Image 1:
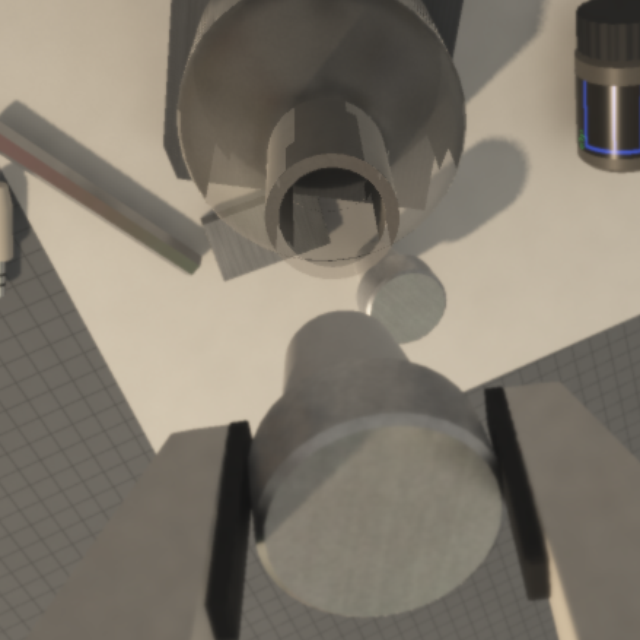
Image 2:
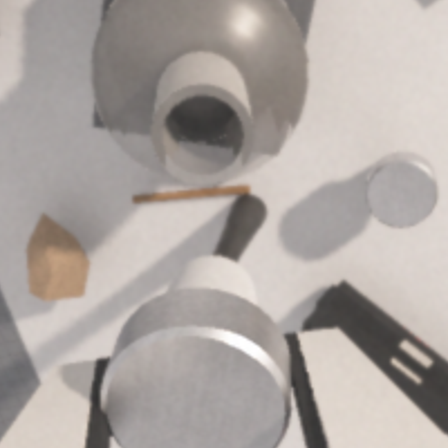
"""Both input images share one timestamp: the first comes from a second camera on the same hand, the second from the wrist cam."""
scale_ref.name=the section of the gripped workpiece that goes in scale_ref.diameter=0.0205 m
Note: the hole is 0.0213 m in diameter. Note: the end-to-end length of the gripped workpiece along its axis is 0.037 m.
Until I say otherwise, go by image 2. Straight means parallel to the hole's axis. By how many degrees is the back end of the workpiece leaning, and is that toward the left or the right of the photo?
5.1°, toward the left.
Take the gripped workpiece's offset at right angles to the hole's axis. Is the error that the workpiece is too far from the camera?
Yes
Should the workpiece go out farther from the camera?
No
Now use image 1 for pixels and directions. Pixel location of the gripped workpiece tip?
[341, 360]
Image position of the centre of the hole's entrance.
[332, 218]
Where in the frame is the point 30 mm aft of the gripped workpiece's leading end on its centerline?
[375, 489]
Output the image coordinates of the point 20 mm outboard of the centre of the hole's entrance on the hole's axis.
[336, 260]
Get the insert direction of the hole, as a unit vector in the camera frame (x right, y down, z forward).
[-0.12, -0.51, 0.85]
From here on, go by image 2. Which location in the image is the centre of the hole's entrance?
[203, 136]
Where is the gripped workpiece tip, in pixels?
[212, 293]
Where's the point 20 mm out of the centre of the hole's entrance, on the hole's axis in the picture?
[203, 162]
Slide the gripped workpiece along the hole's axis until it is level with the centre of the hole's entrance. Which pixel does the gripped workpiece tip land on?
[207, 165]
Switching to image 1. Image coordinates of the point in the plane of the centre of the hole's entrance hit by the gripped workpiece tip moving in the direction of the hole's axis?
[326, 180]
